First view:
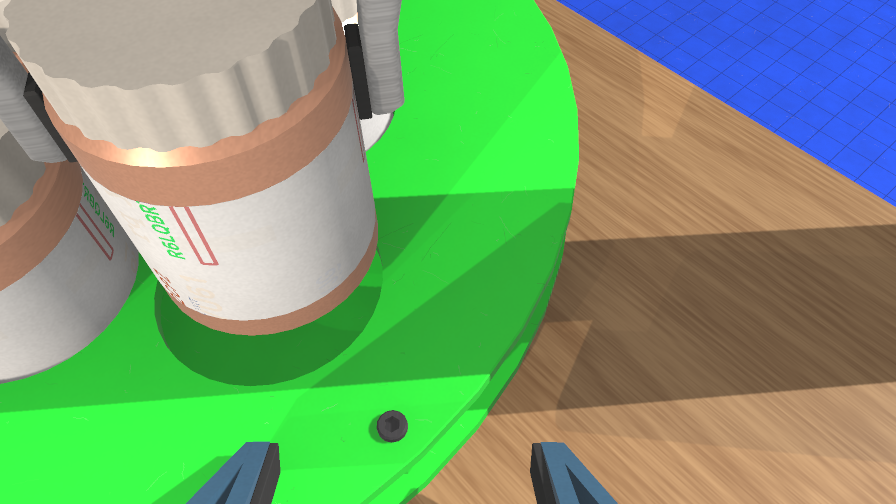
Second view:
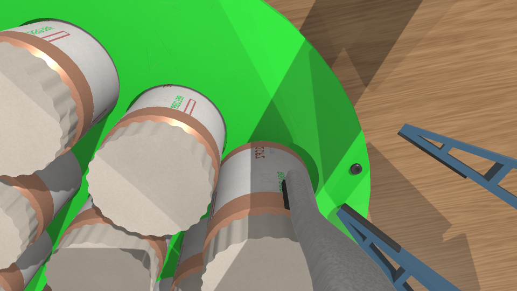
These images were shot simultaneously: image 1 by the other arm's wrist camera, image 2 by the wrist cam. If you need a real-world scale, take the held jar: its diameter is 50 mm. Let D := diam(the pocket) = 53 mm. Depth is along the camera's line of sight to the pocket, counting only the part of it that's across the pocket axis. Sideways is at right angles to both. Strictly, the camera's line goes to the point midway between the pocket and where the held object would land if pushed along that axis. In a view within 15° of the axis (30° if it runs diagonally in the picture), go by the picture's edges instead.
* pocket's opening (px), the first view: (269, 280)
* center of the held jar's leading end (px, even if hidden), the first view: (271, 243)
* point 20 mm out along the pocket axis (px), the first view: (247, 229)
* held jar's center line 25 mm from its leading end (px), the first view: (243, 173)
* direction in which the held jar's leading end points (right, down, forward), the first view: [0.02, 0.56, 0.83]
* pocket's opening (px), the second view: (271, 181)
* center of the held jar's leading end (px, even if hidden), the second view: (262, 180)
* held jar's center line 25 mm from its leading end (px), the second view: (263, 209)
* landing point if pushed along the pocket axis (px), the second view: (261, 175)
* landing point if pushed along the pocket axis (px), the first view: (276, 256)

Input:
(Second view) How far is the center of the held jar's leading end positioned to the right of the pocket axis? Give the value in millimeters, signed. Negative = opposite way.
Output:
-5.2

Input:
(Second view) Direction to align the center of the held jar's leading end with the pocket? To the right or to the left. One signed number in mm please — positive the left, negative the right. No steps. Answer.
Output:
-5.2

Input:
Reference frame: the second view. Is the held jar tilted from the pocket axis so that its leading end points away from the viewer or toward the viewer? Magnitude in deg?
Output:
0.0 deg

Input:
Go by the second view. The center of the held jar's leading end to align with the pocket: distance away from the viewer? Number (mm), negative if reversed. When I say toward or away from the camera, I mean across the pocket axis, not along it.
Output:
4.5

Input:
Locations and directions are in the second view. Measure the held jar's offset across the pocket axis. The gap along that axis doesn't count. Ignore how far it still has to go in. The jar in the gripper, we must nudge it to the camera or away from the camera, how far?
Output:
Away from the camera, 4.5 mm.

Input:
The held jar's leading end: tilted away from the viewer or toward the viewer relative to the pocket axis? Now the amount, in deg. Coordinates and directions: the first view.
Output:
0.0 deg

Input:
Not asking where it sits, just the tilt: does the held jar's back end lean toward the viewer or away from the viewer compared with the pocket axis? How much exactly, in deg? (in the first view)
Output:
0.0 deg
